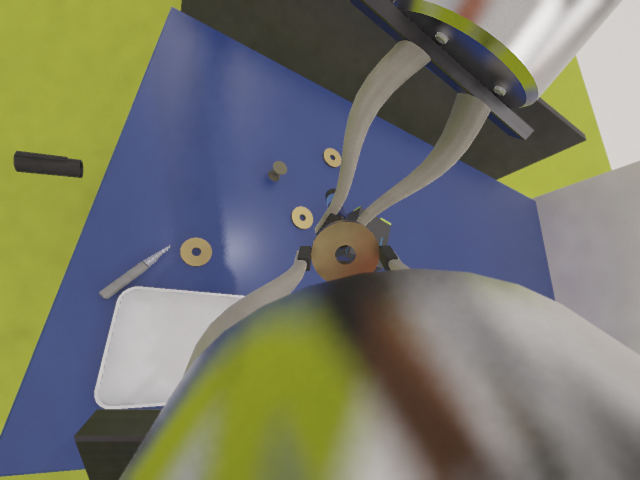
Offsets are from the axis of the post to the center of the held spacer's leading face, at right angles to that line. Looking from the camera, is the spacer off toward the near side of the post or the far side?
Far side
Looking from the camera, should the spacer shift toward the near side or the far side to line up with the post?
Near side
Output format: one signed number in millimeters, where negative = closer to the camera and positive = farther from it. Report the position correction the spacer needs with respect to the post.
-1.5
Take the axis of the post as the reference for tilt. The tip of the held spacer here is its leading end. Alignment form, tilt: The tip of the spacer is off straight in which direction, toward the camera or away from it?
The tip is off straight by 17° away from the camera.
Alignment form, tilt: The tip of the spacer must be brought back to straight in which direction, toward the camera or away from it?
The tip must be brought back 17° toward the camera.
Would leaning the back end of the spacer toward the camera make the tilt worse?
Yes
